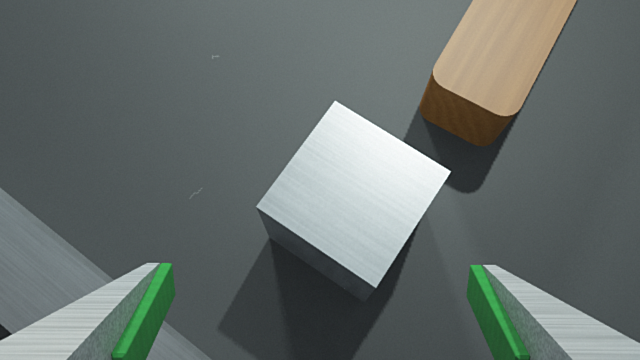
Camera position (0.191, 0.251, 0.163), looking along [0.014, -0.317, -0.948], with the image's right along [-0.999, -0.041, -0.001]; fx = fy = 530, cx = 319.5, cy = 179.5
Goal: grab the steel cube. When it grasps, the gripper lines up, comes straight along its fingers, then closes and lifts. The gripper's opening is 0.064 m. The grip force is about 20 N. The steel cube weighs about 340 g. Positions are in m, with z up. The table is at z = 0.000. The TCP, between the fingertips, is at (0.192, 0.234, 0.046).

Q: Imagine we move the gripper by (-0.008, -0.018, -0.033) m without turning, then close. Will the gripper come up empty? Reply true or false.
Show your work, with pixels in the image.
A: Open fingertips: (238, 232) and (461, 233)
Their height above the table: 0.013 m
Way in: clear.
The fingers overlap it by 0.028 m from their tips.
Width at the pads: 0.042 m
Once gripped, the pads press on it about 15° from head-on.
Weight: about 340 g
Center of mass: (350, 207)
The pads can hold that.
Answer: false
